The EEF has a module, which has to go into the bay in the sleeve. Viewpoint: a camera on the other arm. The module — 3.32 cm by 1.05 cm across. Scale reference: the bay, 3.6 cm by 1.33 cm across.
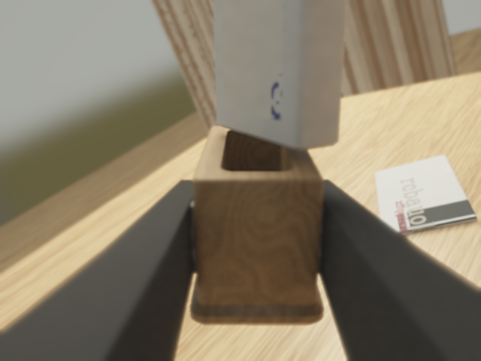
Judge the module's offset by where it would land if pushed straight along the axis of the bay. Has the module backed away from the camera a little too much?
Yes
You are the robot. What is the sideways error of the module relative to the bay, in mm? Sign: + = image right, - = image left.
+3.2 mm
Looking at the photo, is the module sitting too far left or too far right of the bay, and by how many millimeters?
Too far right, 3.2 mm
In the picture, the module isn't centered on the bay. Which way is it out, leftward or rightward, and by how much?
Rightward, 3.2 mm
